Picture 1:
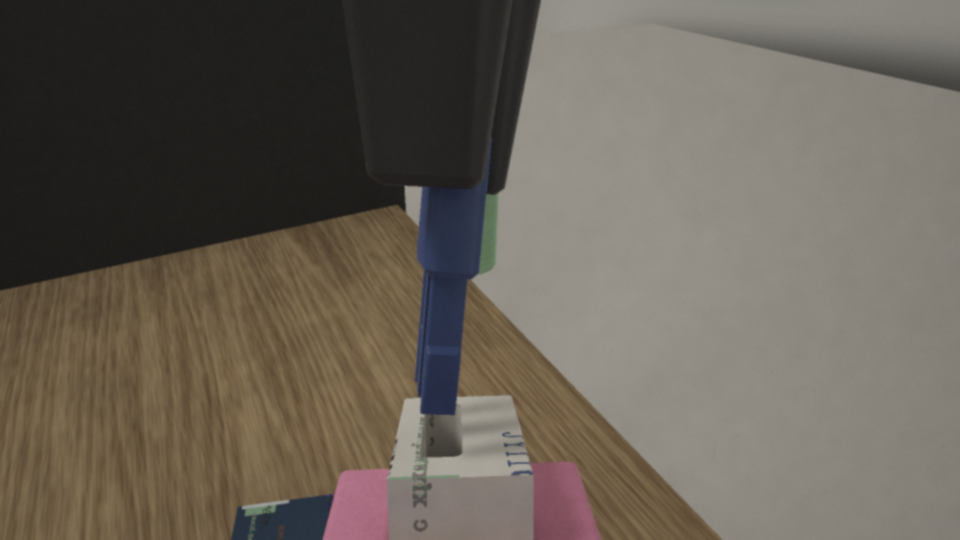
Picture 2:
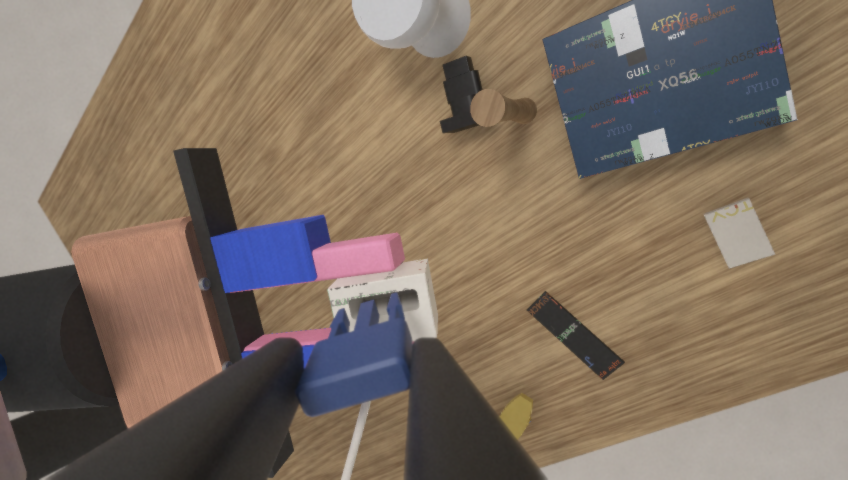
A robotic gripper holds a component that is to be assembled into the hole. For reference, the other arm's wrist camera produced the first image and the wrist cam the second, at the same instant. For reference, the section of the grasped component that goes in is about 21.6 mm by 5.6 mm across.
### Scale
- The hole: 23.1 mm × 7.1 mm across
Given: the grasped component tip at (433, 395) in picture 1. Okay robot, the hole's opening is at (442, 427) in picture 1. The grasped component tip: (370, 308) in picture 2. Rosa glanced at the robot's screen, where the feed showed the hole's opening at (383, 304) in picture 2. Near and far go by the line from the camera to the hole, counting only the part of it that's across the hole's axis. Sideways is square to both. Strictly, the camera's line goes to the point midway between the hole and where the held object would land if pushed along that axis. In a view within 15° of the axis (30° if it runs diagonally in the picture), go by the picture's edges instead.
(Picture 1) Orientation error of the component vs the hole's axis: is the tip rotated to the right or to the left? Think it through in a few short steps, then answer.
Tip at (433, 395)
30 mm back along its center line: (448, 223)
If it were straight, that would be at (428, 223)
The difference has a component of 19.4 px to the right
At about 5.94 px/mm, that's 19.4 / 5.94 = 3.3 mm
Its tail end leans asin(3.3 / 30) = 6° that way, so its tip points to the left
So: Left

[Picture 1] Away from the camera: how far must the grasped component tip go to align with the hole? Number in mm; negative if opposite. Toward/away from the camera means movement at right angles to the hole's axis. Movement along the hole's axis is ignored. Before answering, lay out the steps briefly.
Picture 1: tip at (433, 395), hole at (442, 427)
Picture 2: tip at (370, 308), hole at (383, 304)
Let g be the gap along the axis, d the offset away from picture 1's camera, and s the offset to the right in picture 1
s ≈ -1.5 mm
In picture 1 it looks 5.5 mm out along the axis: 0.91 g + 0.4 d = 5.5
In picture 2 it looks -3.3 mm across the axis (right is positive): 0.81 d + 0.59 s = -3.3
Solving: g = 7.4 mm, d = -3.0 mm
So: 3.0

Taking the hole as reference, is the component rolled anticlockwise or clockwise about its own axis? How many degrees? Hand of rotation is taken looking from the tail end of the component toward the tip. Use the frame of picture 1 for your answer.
7° anticlockwise

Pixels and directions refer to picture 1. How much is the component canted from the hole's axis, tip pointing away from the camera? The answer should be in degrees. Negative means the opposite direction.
-3

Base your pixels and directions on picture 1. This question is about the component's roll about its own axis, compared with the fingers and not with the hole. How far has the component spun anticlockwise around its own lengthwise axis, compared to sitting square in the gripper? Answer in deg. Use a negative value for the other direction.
17

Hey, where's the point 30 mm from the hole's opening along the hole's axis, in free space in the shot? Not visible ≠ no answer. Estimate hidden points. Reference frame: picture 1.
(438, 264)

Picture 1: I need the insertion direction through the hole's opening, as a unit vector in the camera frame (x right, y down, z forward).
[0.01, 0.99, 0.15]

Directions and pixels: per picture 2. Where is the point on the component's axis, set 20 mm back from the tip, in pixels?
(364, 338)

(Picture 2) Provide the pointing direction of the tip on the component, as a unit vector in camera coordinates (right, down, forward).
[-0.03, -0.27, 0.96]

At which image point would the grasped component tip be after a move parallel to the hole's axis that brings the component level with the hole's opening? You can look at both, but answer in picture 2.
(373, 301)

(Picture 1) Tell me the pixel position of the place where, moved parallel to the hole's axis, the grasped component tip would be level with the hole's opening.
(434, 434)
